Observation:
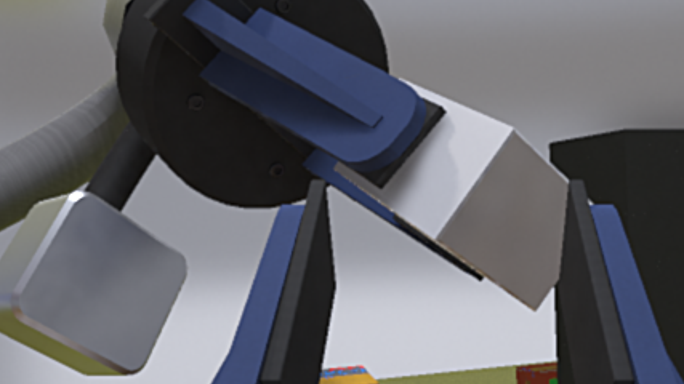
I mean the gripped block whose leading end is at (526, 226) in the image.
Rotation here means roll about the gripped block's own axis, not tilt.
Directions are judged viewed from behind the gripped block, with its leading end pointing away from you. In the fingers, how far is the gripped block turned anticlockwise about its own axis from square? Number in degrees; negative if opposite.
-5
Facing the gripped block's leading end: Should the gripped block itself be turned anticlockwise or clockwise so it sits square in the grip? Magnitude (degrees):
5° clockwise
